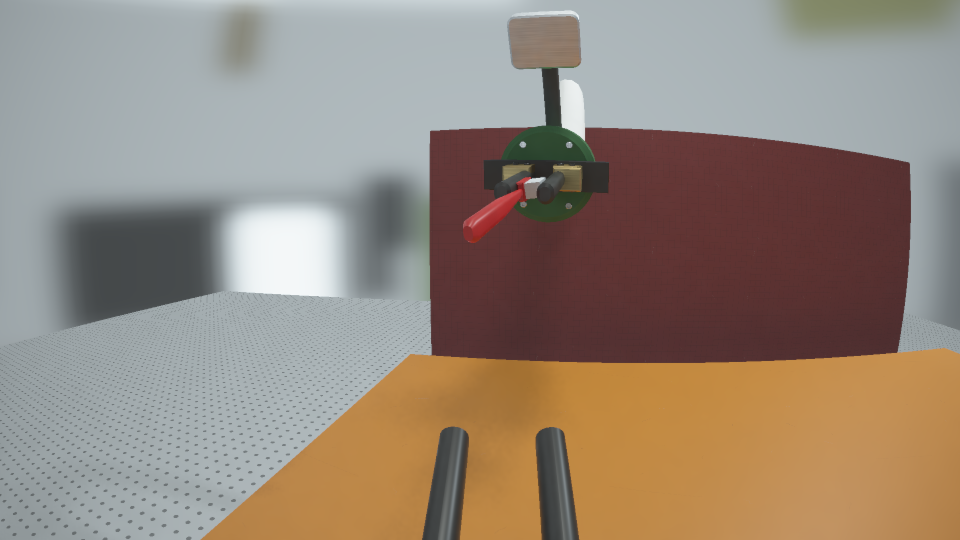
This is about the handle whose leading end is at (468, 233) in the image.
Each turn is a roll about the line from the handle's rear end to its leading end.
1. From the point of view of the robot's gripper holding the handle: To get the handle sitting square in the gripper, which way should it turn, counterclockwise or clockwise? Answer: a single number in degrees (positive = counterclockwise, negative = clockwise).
+8
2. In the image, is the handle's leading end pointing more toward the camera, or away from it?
Toward
